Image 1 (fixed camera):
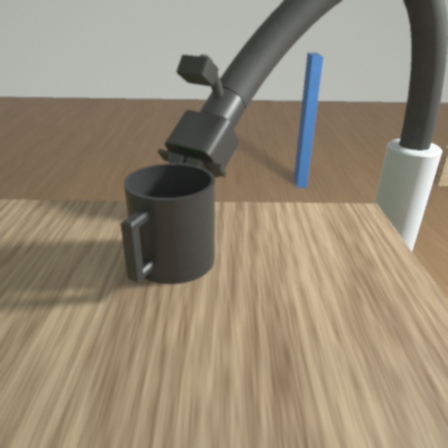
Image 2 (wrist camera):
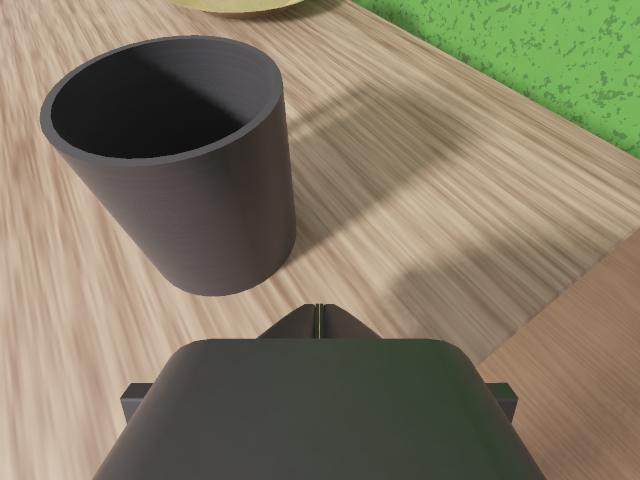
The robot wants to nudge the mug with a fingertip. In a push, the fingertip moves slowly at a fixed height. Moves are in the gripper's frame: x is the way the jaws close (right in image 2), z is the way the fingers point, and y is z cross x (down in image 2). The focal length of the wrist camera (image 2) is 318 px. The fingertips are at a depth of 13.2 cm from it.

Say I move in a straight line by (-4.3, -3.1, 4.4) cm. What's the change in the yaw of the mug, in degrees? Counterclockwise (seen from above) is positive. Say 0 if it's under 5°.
0
